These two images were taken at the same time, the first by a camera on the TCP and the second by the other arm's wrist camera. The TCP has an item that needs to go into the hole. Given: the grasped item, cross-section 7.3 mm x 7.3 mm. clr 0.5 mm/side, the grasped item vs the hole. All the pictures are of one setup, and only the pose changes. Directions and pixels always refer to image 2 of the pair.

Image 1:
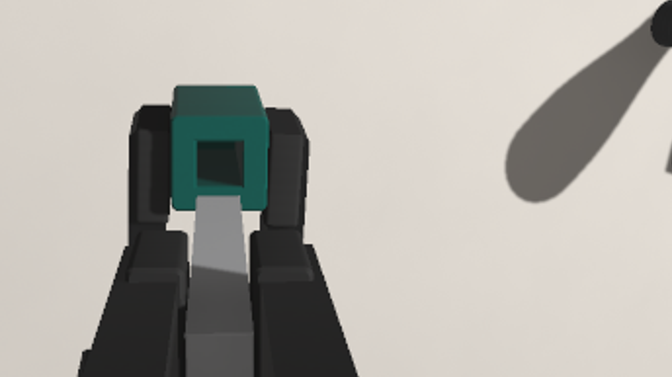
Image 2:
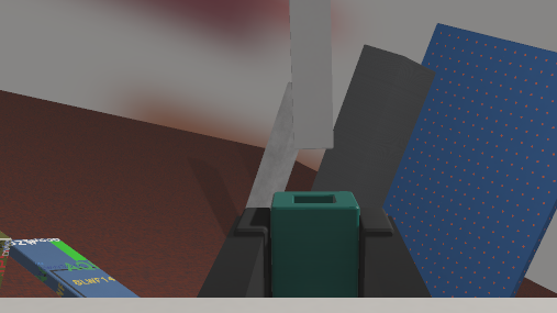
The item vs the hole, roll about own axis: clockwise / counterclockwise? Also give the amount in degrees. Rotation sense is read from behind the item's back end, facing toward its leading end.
counterclockwise, 0.7 deg
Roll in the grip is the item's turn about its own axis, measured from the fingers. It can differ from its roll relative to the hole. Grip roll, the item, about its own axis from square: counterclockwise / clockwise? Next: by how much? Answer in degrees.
0.0 deg
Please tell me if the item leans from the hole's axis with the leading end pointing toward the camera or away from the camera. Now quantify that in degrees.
toward, 3.4 deg
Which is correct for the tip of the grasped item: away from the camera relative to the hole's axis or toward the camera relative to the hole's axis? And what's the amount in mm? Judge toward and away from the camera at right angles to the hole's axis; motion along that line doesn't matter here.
toward, 6.5 mm
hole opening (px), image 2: (314, 198)
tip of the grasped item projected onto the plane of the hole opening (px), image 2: (313, 205)

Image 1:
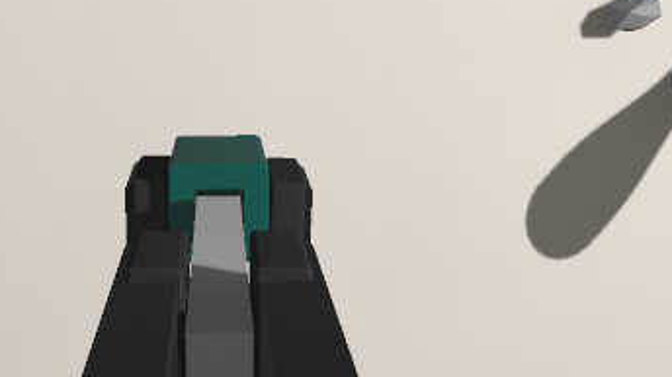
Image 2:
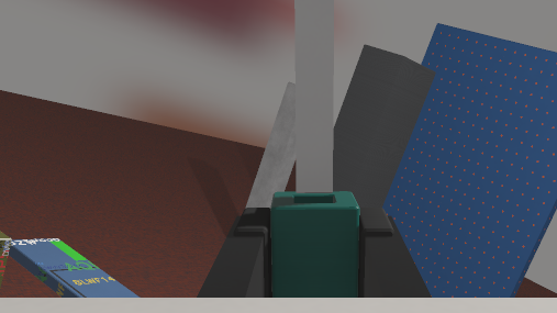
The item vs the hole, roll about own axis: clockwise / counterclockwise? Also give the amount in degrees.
0.0 deg
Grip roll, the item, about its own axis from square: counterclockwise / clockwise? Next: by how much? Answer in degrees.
0.0 deg
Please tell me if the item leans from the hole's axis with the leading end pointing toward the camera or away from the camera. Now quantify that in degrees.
0.0 deg
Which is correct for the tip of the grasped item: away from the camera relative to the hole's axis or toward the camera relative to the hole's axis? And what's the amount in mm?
0.0 mm
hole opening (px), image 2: (314, 198)
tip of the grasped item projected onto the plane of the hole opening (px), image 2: (314, 198)
